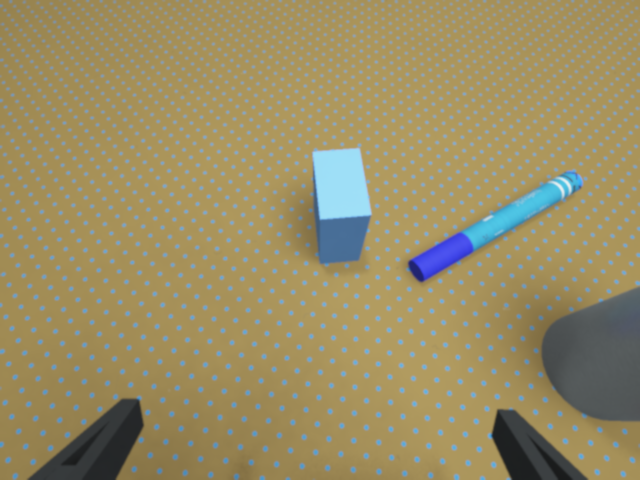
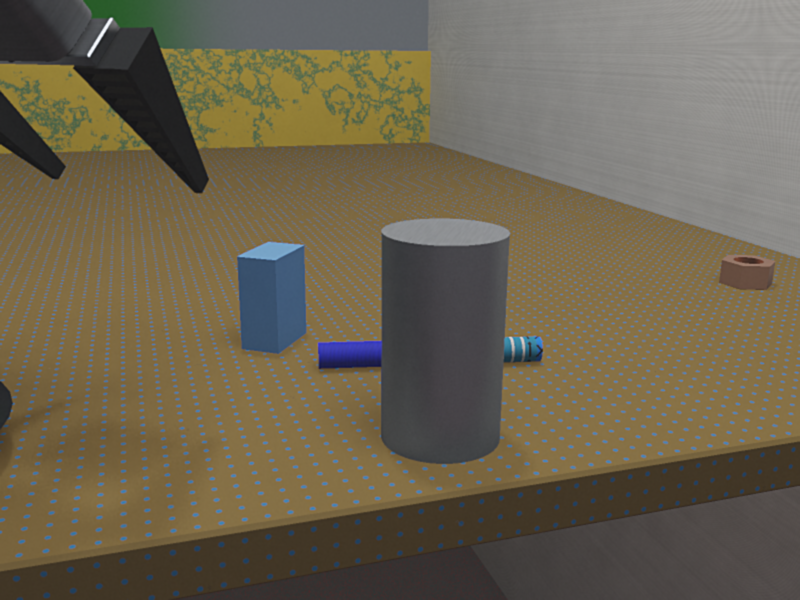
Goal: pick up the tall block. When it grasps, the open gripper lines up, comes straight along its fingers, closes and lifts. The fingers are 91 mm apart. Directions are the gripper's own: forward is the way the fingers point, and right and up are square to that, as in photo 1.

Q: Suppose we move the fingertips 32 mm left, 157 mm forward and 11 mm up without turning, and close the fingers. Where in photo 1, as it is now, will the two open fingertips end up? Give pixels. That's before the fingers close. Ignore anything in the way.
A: (203, 210) and (343, 214)

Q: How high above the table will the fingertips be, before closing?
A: 21 mm

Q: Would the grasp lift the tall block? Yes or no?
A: No

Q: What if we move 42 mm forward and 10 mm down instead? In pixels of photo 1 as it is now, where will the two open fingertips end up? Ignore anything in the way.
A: (198, 346) and (440, 352)

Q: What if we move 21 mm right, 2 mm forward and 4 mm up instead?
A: (224, 398) and (575, 408)

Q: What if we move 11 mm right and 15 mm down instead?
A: (188, 455) and (524, 465)

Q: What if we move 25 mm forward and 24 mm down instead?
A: (185, 412) and (450, 419)

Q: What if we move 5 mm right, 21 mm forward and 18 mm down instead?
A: (194, 405) and (471, 413)

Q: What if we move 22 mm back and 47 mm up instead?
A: (35, 289) and (608, 304)

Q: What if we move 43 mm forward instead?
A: (196, 322) and (443, 329)
